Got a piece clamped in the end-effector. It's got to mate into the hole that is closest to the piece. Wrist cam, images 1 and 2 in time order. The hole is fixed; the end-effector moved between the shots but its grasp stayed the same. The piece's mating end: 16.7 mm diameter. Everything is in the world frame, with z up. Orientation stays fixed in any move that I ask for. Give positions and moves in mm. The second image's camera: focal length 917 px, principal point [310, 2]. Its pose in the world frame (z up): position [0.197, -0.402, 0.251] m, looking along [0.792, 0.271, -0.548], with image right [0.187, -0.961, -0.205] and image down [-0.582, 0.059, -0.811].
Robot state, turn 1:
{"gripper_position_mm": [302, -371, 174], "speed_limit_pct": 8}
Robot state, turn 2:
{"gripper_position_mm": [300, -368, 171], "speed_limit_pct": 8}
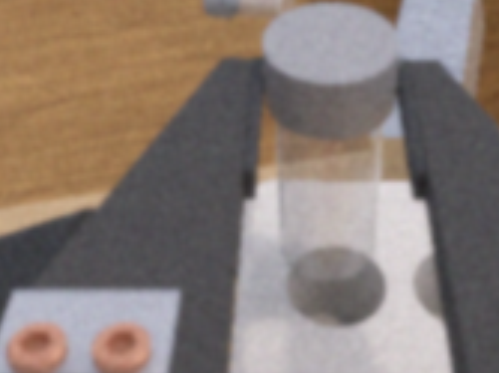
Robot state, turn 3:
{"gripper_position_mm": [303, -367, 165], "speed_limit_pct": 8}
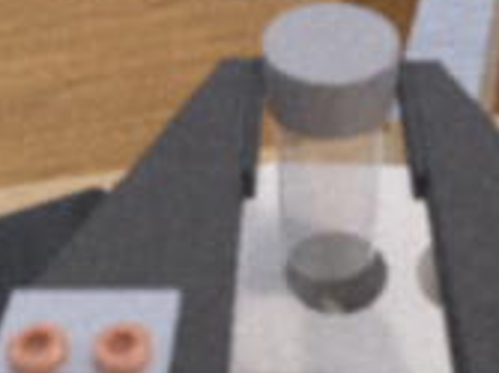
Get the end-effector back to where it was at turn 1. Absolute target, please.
[302, -371, 174]
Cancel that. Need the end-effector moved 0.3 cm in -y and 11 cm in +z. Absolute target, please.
[303, -370, 275]
